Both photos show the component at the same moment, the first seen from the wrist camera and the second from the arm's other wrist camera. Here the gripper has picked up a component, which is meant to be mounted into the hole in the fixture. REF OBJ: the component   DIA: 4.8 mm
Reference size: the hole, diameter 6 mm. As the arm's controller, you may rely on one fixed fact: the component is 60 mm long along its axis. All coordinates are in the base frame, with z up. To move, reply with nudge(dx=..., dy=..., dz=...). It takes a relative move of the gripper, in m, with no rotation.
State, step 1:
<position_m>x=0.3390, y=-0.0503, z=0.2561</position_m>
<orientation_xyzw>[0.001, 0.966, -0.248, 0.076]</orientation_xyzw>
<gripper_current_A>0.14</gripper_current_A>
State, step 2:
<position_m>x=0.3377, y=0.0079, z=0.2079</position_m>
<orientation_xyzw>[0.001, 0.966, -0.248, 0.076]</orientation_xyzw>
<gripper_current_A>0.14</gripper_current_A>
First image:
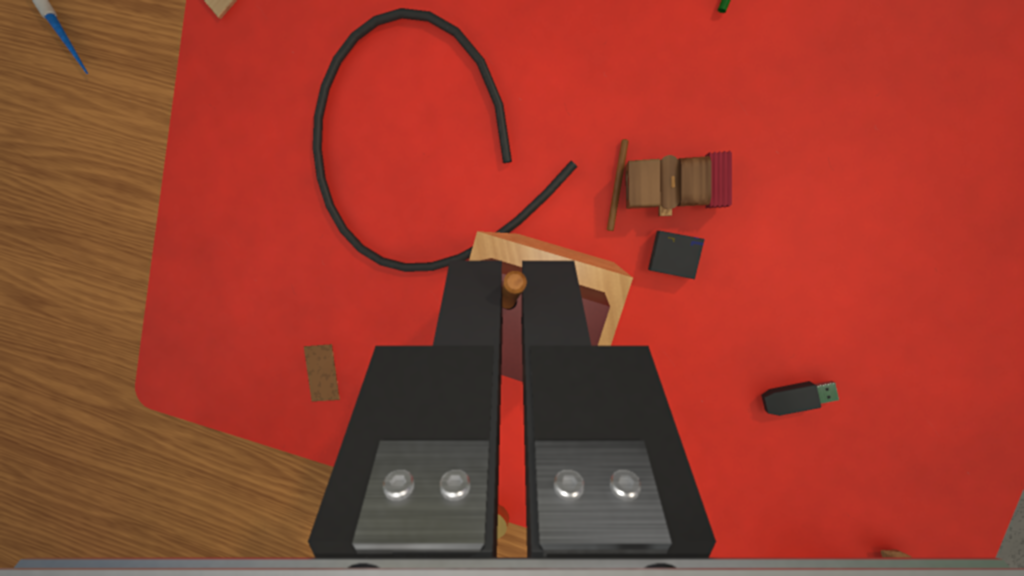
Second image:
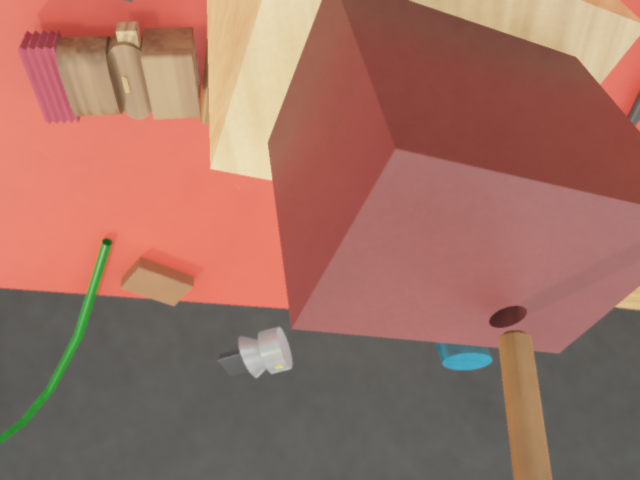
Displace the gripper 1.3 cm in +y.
nudge(dx=0.0000, dy=0.0130, dz=0.0000)
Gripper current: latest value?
0.14 A
